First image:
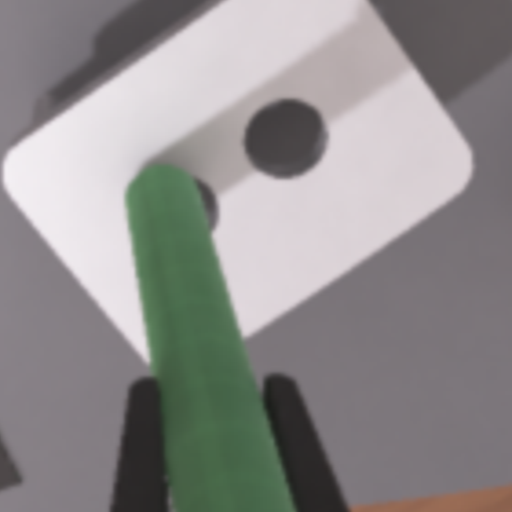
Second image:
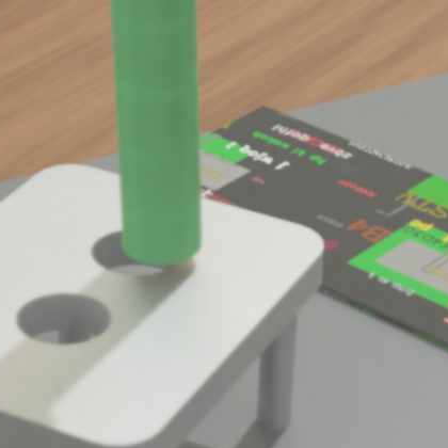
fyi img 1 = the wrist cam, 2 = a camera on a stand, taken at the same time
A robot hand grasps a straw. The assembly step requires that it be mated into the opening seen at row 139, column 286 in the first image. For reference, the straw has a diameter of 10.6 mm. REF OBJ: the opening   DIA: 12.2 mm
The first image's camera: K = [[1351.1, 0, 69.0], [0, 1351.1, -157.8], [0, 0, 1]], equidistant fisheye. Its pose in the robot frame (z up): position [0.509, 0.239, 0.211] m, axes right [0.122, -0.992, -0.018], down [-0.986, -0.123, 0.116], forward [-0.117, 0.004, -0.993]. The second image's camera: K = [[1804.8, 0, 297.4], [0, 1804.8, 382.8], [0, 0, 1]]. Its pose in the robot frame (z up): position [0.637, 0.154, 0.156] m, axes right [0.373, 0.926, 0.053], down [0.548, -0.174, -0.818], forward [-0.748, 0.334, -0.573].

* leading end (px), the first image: [161, 199]
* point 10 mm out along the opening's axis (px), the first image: [296, 163]
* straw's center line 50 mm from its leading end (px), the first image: [202, 375]
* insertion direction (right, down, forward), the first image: [0.02, -0.12, 0.99]
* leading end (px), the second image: [162, 243]
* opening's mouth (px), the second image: [63, 318]
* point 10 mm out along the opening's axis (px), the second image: [61, 250]
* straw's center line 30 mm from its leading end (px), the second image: [154, 35]
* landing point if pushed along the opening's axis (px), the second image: [162, 259]
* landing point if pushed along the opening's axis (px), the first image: [161, 193]
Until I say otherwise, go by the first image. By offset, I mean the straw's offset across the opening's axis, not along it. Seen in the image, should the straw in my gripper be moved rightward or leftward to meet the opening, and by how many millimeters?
Rightward, 19 mm
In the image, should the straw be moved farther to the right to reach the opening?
Yes
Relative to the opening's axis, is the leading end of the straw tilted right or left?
left
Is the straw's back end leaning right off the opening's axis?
yes
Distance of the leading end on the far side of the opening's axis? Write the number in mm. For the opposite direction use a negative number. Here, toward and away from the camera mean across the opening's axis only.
3
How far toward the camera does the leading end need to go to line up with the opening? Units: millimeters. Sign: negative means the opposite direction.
3
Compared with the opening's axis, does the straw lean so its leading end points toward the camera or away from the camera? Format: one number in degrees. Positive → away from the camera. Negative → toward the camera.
-1
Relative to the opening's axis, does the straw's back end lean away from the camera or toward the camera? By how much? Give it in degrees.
away, 1 deg
